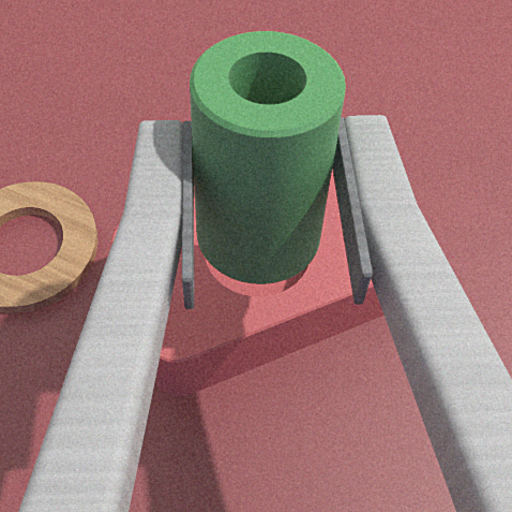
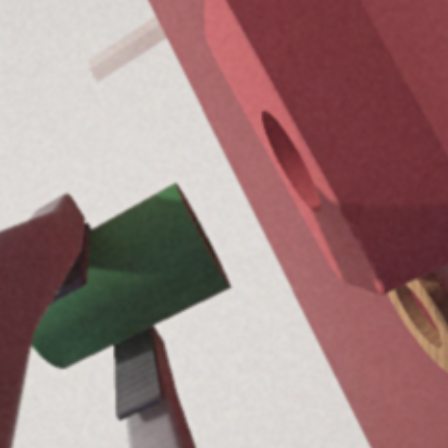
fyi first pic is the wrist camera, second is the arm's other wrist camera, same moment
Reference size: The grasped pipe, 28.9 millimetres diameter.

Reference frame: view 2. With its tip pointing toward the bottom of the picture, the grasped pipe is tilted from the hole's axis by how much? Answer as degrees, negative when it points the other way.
1.2
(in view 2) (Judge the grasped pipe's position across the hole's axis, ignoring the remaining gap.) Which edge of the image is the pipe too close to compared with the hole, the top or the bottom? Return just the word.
bottom
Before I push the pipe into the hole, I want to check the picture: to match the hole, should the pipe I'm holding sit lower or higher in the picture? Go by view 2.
higher
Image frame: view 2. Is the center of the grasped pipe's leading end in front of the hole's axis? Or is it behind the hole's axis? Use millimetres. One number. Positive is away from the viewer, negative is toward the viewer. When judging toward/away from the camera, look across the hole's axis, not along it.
-10.7
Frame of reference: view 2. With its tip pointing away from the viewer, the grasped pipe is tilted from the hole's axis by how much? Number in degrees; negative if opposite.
-2.8
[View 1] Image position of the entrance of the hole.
(257, 248)
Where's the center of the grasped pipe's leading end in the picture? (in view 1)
(258, 230)
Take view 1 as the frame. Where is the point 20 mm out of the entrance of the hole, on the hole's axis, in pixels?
(260, 205)
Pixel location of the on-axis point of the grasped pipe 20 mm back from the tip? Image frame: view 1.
(261, 174)
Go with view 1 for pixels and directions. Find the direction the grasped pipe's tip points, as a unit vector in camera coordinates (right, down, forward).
[0.00, 0.69, 0.73]
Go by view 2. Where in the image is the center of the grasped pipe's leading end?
(203, 234)
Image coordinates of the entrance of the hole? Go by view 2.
(290, 162)
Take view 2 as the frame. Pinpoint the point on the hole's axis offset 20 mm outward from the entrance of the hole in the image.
(218, 202)
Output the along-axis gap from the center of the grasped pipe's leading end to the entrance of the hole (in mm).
27.1
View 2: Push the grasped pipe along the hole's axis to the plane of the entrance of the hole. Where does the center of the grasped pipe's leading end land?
(308, 177)
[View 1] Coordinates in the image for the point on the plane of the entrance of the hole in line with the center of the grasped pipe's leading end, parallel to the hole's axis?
(254, 287)
